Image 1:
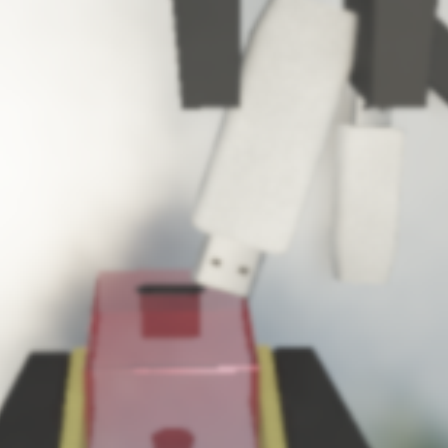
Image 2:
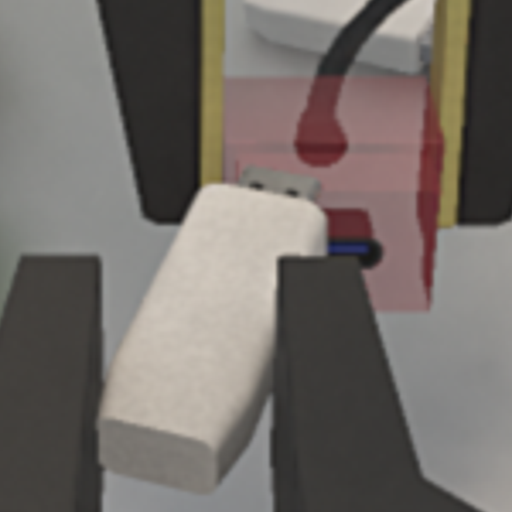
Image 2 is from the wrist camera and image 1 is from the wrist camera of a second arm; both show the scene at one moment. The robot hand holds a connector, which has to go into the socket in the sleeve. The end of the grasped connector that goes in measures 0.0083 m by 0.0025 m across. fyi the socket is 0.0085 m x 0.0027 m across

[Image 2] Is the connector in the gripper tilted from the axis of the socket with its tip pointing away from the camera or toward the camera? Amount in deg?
6° toward

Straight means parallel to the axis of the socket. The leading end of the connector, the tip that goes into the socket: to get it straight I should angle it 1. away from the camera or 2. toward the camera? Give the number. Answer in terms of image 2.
1

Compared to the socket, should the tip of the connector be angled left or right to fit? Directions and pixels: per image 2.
Left.

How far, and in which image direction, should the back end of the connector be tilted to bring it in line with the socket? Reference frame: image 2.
20° to the right

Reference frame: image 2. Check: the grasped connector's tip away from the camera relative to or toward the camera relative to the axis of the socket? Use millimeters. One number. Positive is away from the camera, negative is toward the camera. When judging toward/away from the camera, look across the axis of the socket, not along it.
-12.8

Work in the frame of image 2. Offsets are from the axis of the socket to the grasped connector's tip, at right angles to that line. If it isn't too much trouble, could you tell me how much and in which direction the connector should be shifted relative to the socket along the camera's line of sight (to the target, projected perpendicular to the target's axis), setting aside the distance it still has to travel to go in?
12.8 mm away from the camera

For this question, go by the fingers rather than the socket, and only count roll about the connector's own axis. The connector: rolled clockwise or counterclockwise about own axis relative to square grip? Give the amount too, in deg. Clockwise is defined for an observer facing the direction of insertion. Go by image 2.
1° counterclockwise
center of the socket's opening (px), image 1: [170, 289]
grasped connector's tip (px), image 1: [220, 288]
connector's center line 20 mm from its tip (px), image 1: [270, 139]
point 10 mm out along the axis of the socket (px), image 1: [169, 221]
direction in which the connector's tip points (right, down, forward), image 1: [-0.30, 0.92, 0.23]
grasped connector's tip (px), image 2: [282, 179]
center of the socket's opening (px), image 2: [337, 253]
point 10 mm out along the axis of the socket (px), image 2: [345, 307]
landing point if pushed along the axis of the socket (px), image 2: [280, 155]
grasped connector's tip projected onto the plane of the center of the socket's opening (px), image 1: [220, 323]

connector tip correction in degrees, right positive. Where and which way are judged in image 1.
18

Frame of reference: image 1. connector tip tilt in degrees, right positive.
-18
